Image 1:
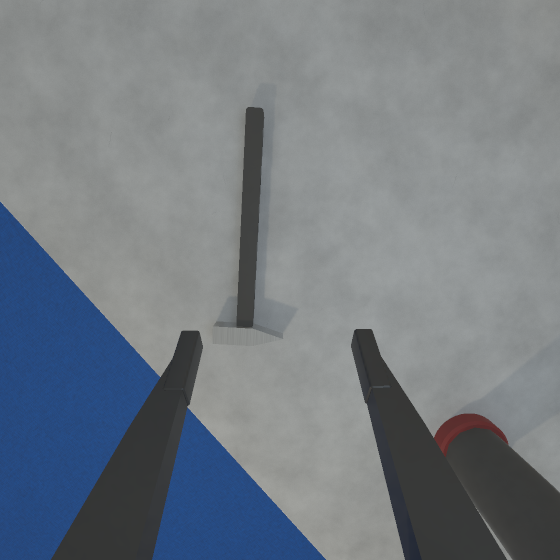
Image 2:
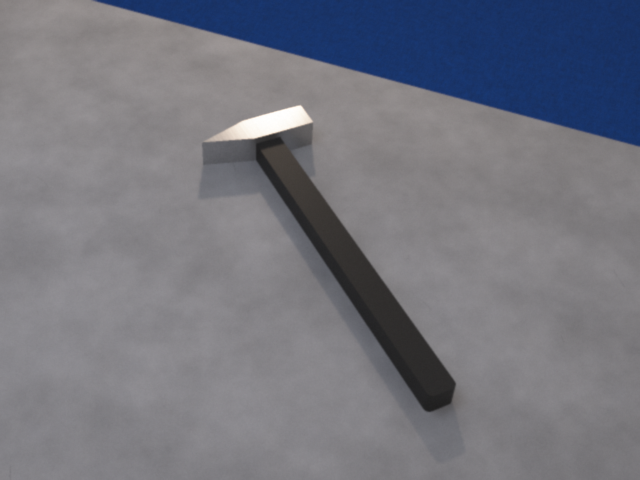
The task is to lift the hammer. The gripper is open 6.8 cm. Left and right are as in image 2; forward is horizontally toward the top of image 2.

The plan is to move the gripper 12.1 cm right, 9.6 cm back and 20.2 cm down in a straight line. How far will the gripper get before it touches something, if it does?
All the way
